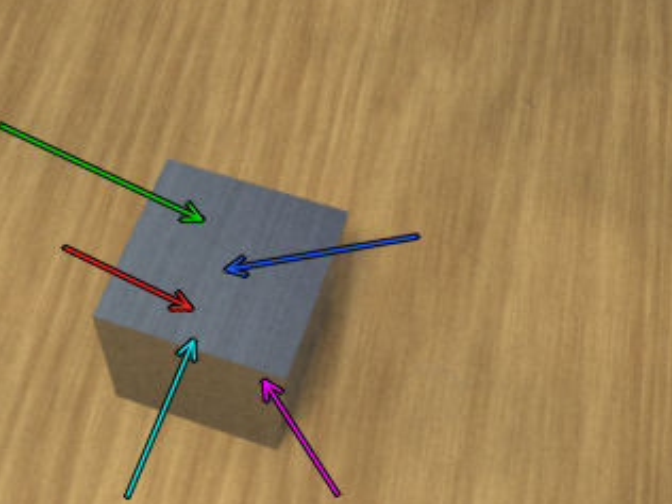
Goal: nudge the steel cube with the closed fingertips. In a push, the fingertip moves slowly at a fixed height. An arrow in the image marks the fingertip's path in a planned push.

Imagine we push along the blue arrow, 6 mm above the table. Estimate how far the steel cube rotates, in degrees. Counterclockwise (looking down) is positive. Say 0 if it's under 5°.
10
